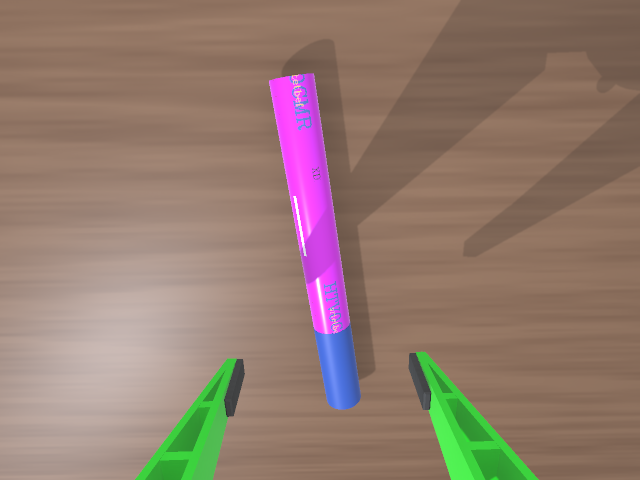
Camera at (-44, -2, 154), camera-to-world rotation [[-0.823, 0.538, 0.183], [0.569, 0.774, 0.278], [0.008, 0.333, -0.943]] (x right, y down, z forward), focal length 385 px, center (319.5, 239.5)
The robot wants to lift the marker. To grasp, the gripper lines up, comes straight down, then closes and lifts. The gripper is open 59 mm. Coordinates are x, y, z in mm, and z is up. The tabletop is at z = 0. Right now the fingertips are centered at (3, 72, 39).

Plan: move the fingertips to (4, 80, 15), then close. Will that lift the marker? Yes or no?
No

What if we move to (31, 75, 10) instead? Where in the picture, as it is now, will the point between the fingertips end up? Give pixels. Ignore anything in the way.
(276, 356)

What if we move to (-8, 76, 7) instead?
(351, 309)

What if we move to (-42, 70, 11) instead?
(414, 263)

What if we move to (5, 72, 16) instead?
(321, 331)
